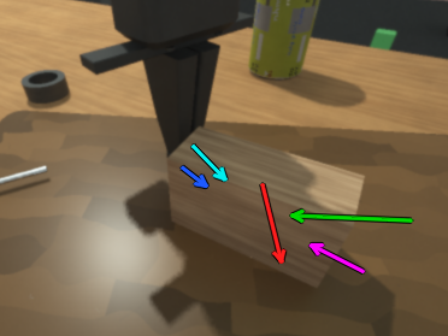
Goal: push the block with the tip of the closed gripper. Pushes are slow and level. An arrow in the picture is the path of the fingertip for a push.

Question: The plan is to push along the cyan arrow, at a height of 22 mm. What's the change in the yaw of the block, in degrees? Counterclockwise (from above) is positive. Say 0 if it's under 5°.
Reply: 17
